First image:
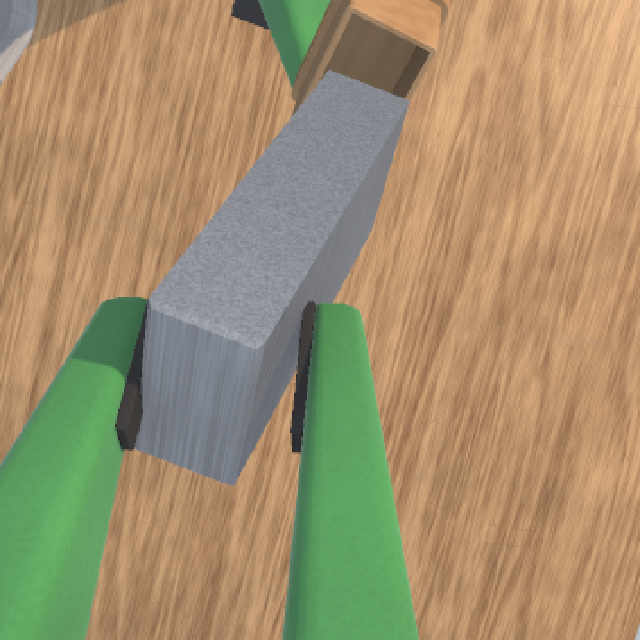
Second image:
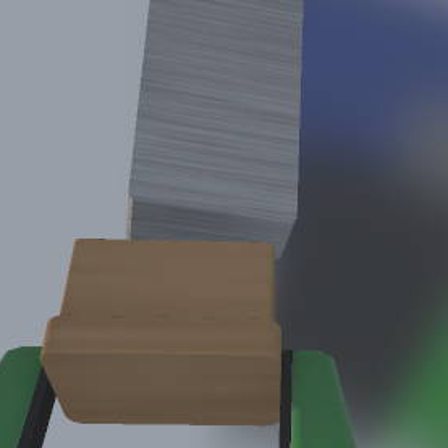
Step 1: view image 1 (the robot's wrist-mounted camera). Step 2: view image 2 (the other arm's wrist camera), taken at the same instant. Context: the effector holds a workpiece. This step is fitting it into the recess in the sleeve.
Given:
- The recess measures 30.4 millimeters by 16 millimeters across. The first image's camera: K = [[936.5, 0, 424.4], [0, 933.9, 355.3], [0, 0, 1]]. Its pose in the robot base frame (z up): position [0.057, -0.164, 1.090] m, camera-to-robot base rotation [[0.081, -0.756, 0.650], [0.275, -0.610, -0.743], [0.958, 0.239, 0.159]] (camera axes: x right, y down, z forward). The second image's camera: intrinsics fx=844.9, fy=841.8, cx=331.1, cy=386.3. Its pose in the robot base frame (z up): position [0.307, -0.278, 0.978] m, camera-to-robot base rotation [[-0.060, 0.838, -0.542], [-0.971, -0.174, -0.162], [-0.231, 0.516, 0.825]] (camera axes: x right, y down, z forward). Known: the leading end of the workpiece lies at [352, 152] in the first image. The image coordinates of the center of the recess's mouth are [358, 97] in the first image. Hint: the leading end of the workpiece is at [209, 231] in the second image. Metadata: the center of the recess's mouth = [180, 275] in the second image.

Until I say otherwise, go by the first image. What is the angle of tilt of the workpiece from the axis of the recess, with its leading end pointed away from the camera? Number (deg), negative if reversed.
2

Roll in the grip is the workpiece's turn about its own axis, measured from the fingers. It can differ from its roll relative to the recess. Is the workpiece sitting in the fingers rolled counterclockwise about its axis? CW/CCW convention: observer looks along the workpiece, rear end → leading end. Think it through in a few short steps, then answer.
Across its leading end, its midline runs from [319, 139] to [386, 165]
Square in the fingers, that would run from [318, 146] to [387, 159]
So it's rolled about 13° clockwise
So: no

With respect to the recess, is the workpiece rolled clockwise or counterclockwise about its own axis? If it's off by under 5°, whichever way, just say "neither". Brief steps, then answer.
Across its leading end, its midline runs from [319, 139] to [386, 165]
Matched to the recess, that would run from [321, 133] to [384, 171]
So it's rolled about 12° counterclockwise
So: counterclockwise

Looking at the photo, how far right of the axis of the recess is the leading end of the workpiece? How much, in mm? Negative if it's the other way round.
1.1

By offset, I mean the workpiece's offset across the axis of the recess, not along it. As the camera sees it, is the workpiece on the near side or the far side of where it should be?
the far side

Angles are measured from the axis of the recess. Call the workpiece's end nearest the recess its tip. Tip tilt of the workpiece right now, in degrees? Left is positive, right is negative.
-12°

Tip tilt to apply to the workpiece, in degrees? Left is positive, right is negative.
+12°

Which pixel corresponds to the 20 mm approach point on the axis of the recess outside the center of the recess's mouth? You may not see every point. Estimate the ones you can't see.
[346, 155]

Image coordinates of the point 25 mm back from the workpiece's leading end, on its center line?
[308, 222]

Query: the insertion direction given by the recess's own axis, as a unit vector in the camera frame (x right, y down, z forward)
[0.06, -0.71, 0.70]

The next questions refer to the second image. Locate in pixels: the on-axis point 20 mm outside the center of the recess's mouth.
[189, 192]

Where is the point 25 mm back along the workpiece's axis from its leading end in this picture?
[217, 119]

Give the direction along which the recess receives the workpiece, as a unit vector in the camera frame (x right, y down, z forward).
[0.01, 0.85, -0.53]

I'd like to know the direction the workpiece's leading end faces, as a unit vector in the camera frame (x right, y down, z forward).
[-0.01, 0.94, -0.35]

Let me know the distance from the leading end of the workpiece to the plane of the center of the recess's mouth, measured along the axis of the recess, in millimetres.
12.3

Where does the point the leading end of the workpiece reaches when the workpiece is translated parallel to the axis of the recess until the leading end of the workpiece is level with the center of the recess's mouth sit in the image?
[204, 283]

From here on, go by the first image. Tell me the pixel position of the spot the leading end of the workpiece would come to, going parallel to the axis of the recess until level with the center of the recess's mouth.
[359, 118]
